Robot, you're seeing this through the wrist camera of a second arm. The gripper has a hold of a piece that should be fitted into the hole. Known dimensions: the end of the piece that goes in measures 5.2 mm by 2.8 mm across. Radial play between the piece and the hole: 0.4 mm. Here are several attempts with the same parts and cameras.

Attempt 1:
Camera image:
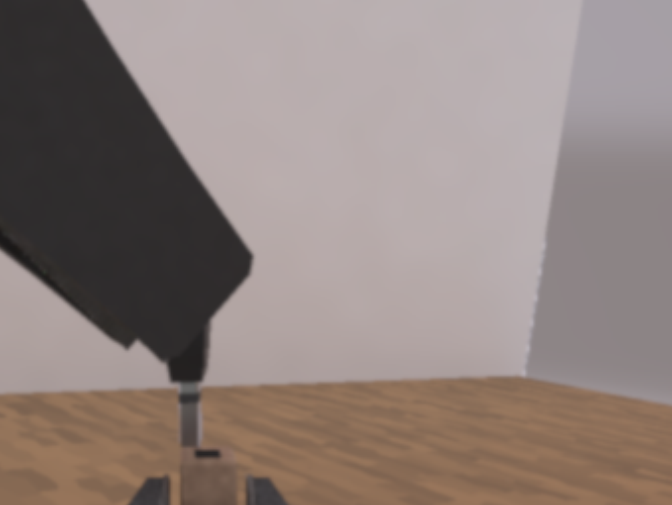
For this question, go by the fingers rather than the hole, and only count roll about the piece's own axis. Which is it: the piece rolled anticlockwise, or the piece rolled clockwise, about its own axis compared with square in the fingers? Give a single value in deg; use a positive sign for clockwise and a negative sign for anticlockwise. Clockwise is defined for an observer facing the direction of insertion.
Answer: 27
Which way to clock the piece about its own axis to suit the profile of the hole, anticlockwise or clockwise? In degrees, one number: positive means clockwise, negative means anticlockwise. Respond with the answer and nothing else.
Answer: -5
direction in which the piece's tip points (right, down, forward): [0.02, 0.98, 0.21]

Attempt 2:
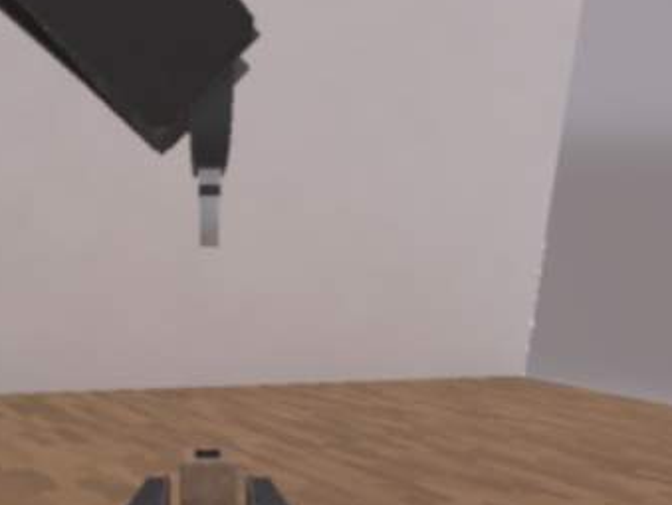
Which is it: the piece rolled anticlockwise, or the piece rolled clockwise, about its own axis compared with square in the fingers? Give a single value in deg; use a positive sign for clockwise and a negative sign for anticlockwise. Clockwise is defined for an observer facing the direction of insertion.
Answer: 0
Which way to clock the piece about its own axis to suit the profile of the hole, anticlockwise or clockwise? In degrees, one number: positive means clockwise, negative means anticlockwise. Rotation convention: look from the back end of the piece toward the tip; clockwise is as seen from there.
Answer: 0
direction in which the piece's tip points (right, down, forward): [0.00, 0.99, 0.15]

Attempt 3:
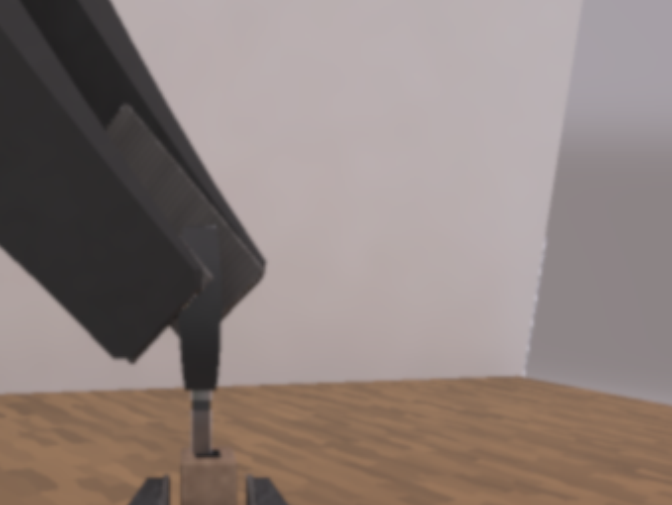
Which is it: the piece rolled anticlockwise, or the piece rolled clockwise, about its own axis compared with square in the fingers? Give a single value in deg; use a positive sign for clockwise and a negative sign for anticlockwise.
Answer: -29
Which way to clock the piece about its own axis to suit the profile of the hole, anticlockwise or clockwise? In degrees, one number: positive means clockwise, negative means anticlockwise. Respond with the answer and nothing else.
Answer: -2
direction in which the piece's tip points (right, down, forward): [0.00, 0.97, 0.23]
